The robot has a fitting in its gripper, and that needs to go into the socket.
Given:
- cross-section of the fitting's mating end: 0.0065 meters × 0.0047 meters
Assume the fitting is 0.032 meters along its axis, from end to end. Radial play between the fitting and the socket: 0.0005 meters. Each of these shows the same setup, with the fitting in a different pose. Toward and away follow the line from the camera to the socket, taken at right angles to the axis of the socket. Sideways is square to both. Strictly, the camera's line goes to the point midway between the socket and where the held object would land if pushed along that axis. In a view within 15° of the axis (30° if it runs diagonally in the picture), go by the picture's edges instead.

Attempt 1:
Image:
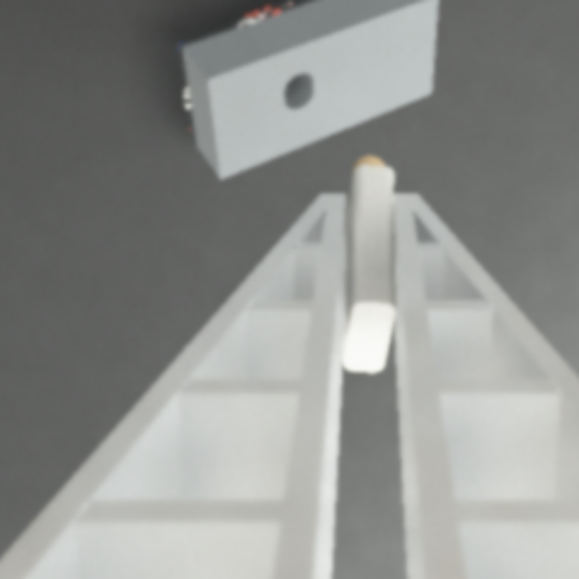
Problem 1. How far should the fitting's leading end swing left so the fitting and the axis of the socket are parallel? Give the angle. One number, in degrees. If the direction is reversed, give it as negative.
27
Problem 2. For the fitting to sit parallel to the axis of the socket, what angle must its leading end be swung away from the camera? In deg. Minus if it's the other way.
-18
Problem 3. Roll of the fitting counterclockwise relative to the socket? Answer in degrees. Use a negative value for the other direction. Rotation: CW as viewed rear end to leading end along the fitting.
-7
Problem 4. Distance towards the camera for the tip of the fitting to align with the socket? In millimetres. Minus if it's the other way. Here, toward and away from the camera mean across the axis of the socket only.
1.2
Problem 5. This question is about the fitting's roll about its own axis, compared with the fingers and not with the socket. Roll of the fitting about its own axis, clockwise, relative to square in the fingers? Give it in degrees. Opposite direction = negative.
7

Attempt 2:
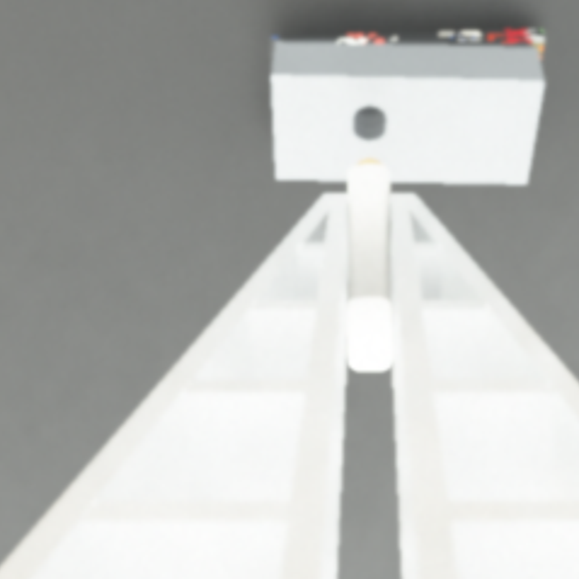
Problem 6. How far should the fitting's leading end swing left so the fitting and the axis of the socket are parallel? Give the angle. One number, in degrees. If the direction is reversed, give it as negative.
0
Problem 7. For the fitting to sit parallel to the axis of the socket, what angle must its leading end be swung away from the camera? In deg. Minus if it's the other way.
0
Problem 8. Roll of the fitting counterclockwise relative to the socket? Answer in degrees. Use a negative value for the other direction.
3
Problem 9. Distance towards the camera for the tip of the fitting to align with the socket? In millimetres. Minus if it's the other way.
0.4
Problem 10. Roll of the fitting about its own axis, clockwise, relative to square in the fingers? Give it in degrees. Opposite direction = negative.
-1

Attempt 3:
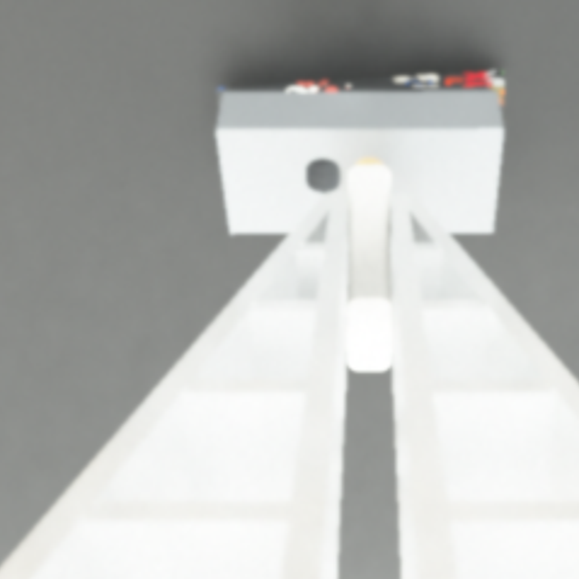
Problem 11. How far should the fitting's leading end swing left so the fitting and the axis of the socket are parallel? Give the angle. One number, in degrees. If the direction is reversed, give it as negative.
0
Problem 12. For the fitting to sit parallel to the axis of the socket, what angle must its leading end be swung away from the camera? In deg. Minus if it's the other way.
0
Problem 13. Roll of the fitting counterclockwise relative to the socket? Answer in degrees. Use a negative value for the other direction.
0
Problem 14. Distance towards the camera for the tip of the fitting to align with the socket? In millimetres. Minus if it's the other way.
-1.1
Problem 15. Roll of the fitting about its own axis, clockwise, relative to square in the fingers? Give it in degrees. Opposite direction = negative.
0

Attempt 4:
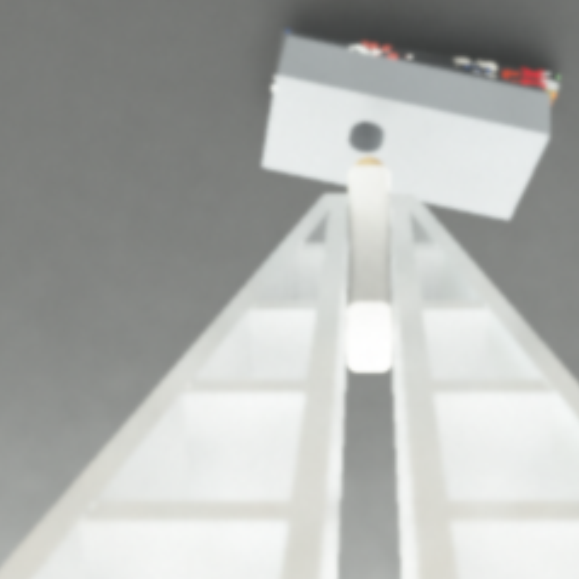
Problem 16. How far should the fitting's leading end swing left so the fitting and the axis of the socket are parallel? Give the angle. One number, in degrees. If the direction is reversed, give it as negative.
-6
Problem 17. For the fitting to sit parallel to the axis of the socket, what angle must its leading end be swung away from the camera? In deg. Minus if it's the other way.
-6
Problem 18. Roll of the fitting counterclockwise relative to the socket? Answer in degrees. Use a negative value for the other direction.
11
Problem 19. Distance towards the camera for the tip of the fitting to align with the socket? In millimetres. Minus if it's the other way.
-0.5
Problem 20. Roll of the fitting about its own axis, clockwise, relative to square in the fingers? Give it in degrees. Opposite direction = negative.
0

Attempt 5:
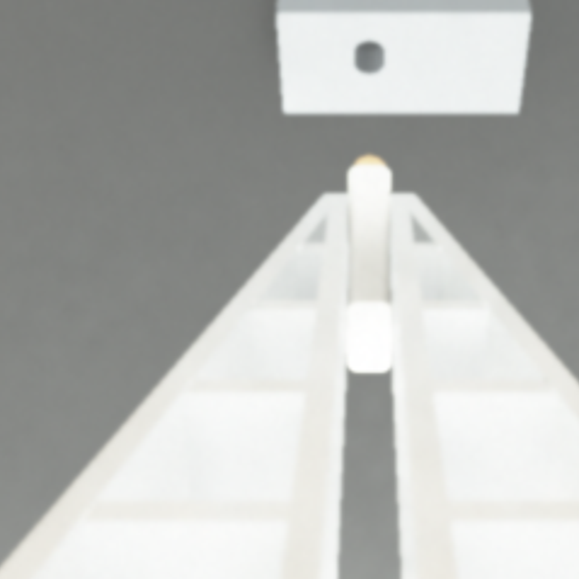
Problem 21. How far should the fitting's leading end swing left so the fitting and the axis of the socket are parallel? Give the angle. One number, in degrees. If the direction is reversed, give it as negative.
0
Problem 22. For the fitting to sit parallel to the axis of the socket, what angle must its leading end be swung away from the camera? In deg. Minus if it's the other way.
0
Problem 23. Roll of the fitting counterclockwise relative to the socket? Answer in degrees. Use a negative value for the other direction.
0
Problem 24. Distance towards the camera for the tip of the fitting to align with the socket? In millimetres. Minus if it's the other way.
0.0
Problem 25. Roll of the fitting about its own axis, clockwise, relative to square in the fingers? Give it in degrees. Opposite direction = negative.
0

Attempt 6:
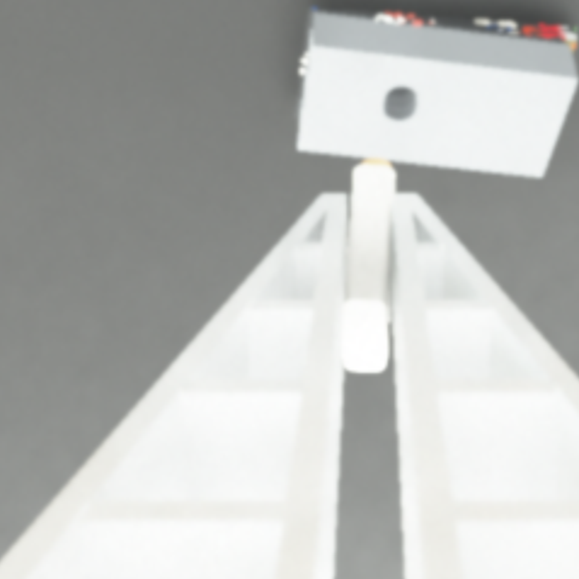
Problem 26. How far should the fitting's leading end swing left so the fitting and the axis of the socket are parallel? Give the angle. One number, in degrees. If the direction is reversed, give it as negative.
3
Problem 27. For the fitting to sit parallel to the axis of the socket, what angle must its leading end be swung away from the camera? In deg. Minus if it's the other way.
-1
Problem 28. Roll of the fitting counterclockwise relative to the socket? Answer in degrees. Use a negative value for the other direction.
9
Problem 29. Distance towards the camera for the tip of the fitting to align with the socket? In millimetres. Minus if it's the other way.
1.6
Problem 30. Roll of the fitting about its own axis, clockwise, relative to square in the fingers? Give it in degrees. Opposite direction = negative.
0

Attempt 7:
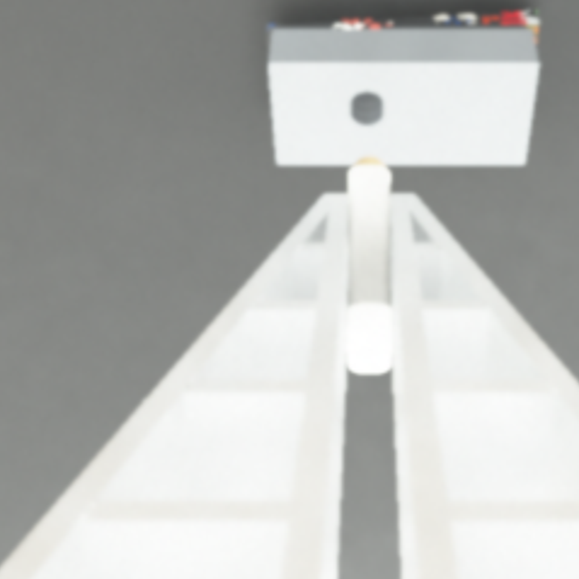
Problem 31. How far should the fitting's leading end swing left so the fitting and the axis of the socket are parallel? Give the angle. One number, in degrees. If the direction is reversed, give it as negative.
0
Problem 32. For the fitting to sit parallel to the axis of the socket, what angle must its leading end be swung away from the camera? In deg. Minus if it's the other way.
1
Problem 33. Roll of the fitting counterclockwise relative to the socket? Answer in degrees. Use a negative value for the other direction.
0
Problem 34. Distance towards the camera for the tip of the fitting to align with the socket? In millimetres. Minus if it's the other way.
0.0
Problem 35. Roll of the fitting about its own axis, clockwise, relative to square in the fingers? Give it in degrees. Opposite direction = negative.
0

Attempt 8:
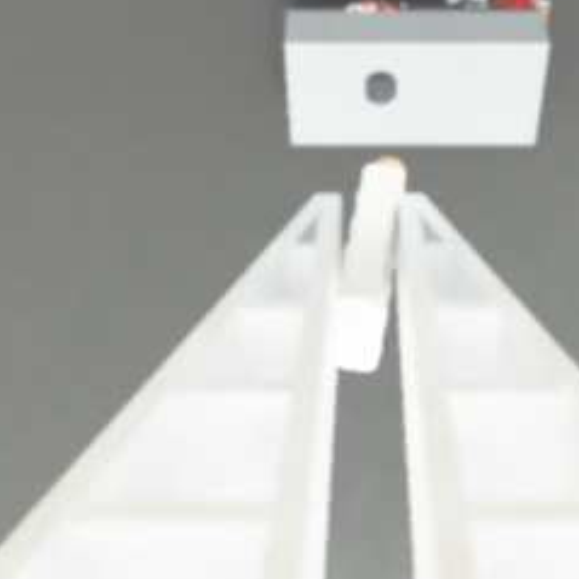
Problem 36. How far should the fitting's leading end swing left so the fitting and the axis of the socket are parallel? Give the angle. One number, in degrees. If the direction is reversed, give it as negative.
9
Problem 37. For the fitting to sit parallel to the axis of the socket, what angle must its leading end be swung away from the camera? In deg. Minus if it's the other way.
-1
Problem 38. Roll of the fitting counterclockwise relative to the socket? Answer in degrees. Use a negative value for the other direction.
-1
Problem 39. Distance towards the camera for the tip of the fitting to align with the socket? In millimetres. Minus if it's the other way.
0.5
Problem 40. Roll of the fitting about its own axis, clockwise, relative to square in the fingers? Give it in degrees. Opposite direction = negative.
1
